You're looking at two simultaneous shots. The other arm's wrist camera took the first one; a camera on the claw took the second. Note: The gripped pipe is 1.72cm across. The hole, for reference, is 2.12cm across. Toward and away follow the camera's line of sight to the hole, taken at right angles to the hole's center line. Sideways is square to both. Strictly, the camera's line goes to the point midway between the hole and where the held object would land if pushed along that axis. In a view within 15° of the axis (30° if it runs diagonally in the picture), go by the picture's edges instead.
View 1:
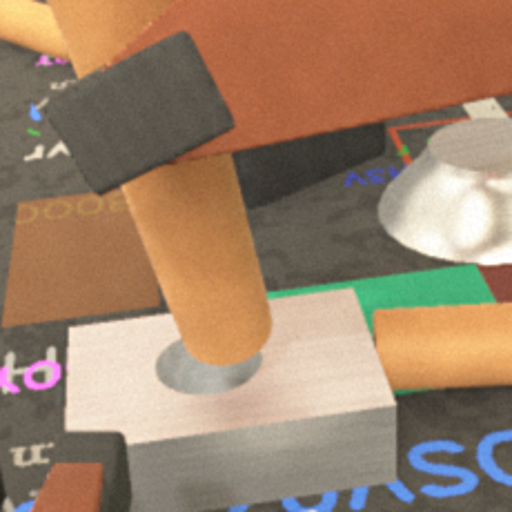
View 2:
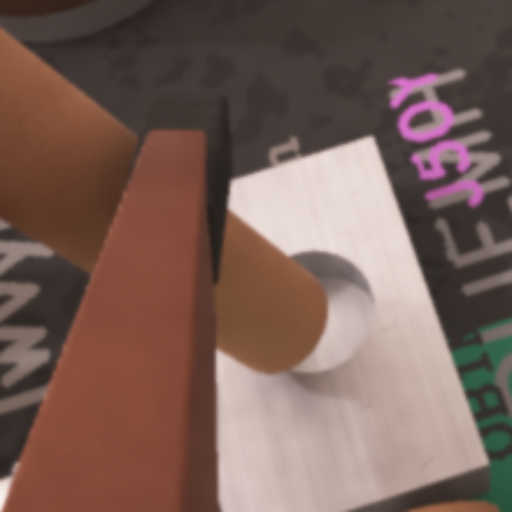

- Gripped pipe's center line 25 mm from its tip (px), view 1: (197,235)
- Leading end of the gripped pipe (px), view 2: (278,319)
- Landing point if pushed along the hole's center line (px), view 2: (290,342)
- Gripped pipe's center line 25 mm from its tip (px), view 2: (189,258)
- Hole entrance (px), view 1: (208,361)
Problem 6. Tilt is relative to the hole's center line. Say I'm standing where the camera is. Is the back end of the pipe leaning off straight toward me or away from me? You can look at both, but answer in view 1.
Toward
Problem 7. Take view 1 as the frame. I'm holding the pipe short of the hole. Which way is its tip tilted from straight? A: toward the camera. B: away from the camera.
B
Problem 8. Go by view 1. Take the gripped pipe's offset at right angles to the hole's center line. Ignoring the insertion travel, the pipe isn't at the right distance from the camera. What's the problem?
It's too close to the camera.
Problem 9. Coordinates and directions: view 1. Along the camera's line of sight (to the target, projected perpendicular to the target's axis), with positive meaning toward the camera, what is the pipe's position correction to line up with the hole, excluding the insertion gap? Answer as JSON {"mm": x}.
{"mm": -5}
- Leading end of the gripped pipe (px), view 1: (226,327)
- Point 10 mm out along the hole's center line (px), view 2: (301,287)
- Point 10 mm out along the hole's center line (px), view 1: (202,318)
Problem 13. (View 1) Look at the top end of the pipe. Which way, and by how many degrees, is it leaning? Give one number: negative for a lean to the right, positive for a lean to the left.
+7°
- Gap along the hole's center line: 11 mm
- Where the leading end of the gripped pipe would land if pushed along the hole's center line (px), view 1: (232,372)
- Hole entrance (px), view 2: (310,309)
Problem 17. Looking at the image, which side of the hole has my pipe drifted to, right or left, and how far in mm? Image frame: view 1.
Right, 4 mm
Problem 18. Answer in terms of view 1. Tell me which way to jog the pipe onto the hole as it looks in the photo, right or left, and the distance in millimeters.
Left, 4 millimeters
